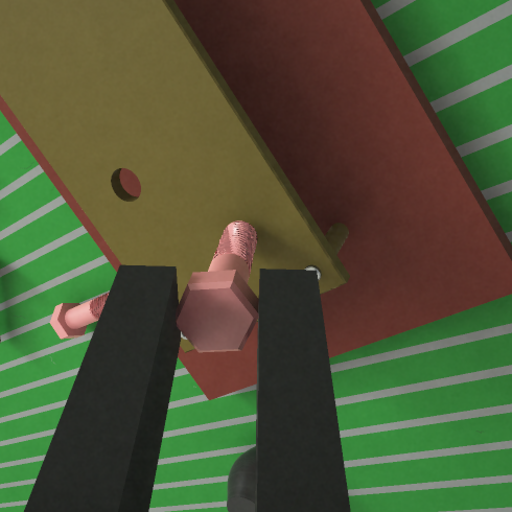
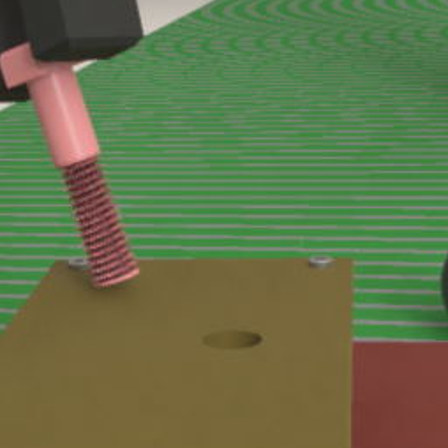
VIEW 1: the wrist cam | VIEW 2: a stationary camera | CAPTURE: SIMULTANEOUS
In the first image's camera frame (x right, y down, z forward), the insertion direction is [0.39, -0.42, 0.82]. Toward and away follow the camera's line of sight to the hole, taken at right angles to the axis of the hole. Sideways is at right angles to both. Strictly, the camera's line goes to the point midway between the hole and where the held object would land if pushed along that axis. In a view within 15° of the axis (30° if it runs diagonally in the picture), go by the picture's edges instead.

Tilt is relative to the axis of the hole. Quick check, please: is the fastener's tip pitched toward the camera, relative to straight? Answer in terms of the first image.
No
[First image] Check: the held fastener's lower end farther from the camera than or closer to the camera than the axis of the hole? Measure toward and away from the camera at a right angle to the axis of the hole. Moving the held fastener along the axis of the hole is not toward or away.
Closer
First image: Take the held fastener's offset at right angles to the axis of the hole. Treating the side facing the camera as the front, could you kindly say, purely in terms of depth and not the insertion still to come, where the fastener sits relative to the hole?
In front of it
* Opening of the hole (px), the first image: x=125, y=185
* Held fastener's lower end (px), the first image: x=240, y=236
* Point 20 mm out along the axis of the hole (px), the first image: x=73, y=214
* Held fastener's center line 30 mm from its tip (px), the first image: x=222, y=293
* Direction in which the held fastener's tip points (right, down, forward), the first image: [0.10, -0.37, 0.92]
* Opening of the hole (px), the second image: x=232, y=339
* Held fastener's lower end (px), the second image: x=117, y=279
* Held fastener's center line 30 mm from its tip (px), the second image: x=58, y=102
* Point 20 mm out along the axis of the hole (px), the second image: x=229, y=203
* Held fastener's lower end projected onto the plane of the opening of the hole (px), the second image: x=117, y=292
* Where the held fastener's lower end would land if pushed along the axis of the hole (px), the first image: x=244, y=233
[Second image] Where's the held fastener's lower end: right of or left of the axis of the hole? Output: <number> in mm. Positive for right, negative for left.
-17.2
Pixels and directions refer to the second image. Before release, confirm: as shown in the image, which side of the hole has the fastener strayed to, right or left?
Left
